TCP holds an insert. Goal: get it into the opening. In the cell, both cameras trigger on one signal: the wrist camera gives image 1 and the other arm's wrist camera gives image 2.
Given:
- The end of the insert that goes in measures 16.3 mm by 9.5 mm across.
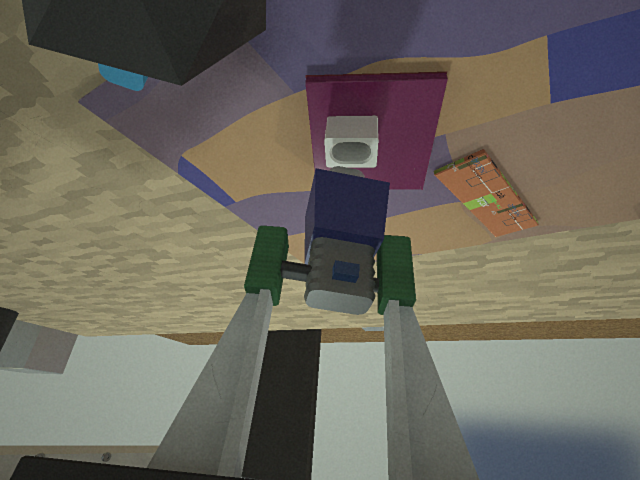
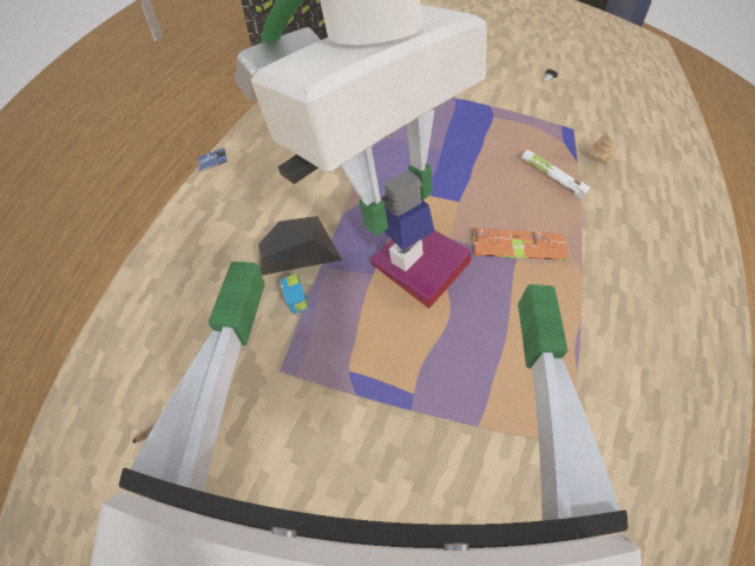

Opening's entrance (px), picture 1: [351, 153]
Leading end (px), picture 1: [346, 175]
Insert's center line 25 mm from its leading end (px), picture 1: [343, 219]
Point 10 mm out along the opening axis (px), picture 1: [350, 168]
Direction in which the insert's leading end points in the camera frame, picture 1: [0.08, -0.79, 0.61]
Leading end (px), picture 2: [408, 242]
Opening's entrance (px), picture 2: [405, 245]
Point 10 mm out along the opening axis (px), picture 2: [404, 236]
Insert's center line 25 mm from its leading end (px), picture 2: [406, 219]
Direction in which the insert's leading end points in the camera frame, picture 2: [0.13, 0.56, 0.82]
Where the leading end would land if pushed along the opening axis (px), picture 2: [409, 249]
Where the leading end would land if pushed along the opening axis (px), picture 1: [346, 163]

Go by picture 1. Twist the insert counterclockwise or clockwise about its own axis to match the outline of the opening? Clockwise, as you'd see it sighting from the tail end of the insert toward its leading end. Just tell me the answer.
Counterclockwise

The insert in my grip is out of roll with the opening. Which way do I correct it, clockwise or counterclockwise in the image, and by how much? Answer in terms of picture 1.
Counterclockwise, by 14°.

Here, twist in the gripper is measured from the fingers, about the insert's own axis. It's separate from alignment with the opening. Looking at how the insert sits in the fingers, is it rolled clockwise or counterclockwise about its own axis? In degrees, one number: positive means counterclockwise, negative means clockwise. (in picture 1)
-9

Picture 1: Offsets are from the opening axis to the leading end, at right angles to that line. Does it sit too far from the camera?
Yes.

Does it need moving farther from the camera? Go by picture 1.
No.

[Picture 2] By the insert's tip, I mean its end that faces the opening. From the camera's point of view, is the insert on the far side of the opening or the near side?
The near side
